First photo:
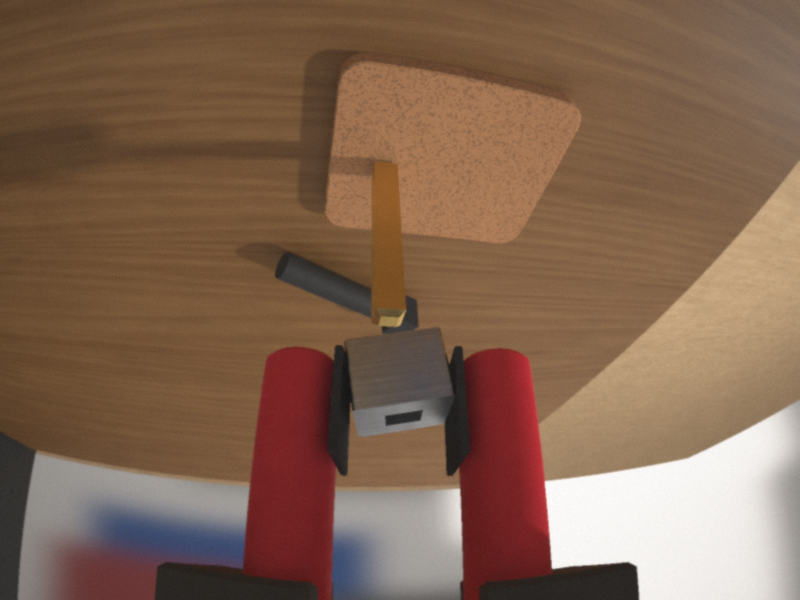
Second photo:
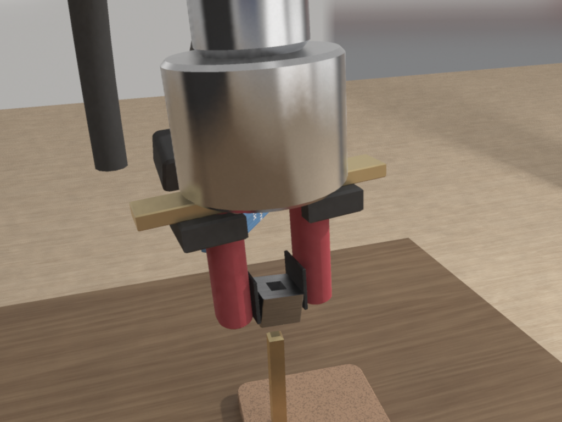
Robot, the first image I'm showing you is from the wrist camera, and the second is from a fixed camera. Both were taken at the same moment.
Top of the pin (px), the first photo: (388, 321)
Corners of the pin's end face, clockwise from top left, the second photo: (269, 332), (278, 330), (280, 335), (271, 337)
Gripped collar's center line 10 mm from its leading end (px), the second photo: (275, 293)
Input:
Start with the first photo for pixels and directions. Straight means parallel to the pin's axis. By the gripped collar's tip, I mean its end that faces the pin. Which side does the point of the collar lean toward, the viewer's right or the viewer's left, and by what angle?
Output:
The viewer's left, 7.4°
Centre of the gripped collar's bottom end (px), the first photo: (391, 353)
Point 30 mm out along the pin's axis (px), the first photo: (393, 460)
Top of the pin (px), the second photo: (275, 334)
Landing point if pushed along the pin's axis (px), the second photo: (273, 330)
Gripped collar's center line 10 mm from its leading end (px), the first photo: (400, 400)
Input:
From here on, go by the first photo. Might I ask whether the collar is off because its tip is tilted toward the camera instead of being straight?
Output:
Yes
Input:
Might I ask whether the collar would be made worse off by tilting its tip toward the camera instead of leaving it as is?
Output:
Yes
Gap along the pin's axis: 8.8 mm
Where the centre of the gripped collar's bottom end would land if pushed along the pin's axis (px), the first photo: (390, 316)
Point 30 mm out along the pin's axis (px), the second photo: (272, 272)
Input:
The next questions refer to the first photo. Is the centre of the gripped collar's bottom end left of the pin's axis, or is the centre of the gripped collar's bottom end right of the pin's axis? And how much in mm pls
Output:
Right, 0.5 mm
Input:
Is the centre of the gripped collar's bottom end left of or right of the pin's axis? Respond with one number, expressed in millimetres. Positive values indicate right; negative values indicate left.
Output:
0.5
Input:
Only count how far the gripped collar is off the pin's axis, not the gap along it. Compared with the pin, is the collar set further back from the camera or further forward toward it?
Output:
Further forward
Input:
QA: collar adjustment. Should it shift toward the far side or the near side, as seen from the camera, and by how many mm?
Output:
Far side, 2.3 mm
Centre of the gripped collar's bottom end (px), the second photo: (273, 313)
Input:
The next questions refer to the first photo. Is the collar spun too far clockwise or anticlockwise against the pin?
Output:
anticlockwise
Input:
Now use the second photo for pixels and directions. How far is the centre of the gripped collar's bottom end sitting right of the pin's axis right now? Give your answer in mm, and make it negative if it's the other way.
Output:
-0.4
